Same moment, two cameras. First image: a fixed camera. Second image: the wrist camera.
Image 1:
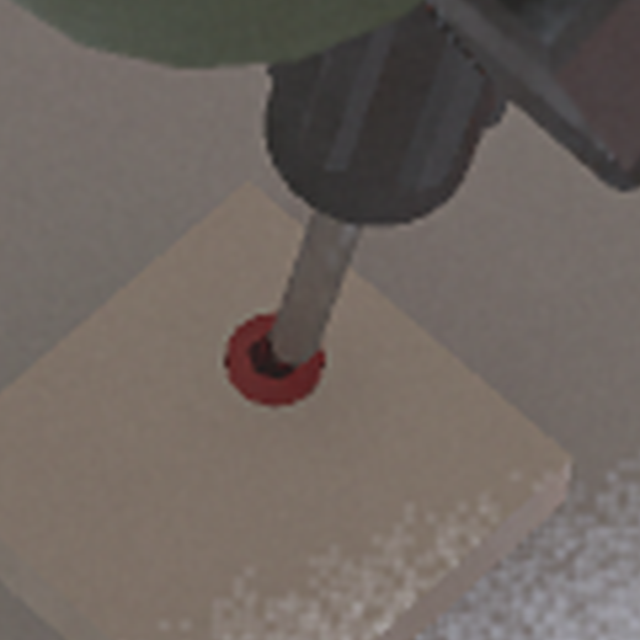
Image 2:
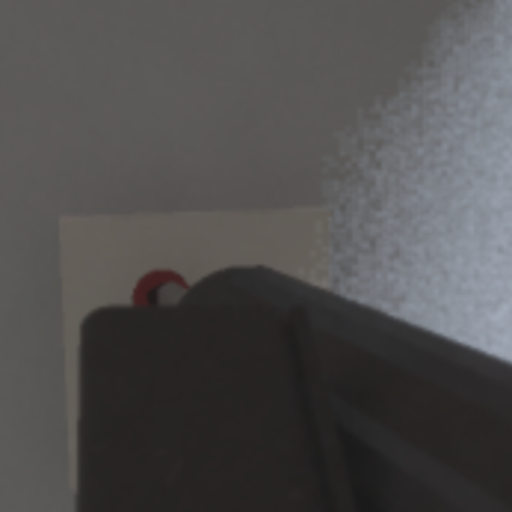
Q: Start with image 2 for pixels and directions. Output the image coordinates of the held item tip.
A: (171, 295)
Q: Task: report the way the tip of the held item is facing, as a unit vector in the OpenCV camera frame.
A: [-0.11, -0.22, 0.97]
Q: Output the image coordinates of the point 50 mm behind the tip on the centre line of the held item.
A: (285, 373)
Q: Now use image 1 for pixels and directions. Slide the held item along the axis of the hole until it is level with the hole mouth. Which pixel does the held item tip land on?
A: (291, 358)
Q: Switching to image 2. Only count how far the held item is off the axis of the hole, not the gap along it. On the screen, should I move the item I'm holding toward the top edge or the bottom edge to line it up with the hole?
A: bottom
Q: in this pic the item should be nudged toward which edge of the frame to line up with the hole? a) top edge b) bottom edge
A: b
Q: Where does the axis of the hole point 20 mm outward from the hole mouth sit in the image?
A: (171, 329)
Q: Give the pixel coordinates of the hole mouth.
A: (162, 299)
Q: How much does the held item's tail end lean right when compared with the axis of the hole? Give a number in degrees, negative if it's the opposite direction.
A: +7
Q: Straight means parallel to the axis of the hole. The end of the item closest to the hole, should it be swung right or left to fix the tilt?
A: It should be swung right.
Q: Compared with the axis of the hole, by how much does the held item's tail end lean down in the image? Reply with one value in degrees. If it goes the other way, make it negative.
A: -2
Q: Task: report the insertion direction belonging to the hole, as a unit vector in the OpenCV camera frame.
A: [0.01, -0.24, 0.97]
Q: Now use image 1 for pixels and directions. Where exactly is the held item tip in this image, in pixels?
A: (292, 345)
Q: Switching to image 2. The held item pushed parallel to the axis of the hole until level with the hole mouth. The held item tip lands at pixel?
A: (170, 293)
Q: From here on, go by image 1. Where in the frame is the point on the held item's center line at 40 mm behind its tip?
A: (381, 96)
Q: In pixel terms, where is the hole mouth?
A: (274, 355)
